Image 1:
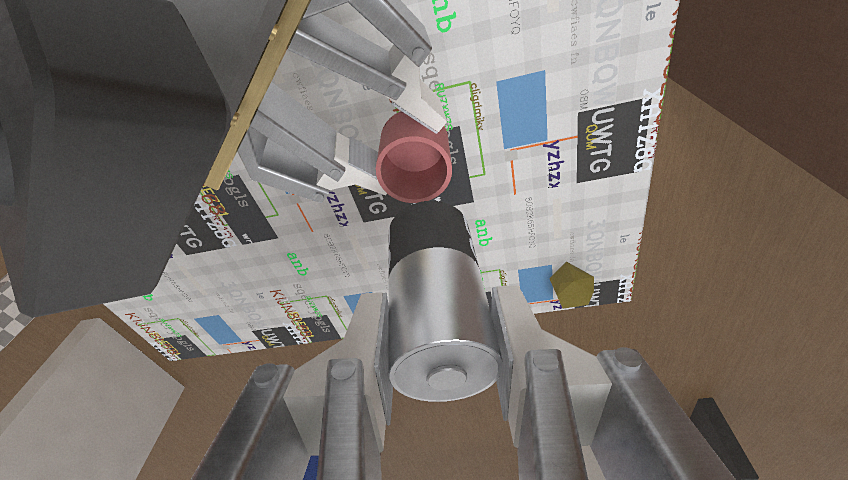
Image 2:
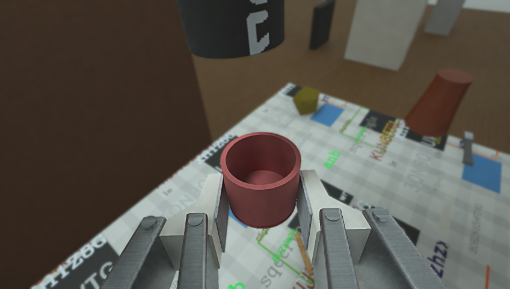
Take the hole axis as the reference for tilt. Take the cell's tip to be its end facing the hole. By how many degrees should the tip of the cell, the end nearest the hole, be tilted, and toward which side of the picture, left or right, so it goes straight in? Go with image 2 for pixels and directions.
2° to the left
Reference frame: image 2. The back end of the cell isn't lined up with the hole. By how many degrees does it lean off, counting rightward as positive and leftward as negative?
-2°
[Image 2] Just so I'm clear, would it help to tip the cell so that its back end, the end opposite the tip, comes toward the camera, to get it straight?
Yes
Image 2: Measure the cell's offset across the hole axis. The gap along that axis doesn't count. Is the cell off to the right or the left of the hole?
It's off to the left.
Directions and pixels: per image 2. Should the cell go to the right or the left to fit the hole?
It should go to the right.
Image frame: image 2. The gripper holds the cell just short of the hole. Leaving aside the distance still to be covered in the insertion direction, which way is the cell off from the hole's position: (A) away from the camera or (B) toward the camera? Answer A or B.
A
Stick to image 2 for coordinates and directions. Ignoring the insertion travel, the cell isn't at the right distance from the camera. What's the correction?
Bring it closer to the camera.
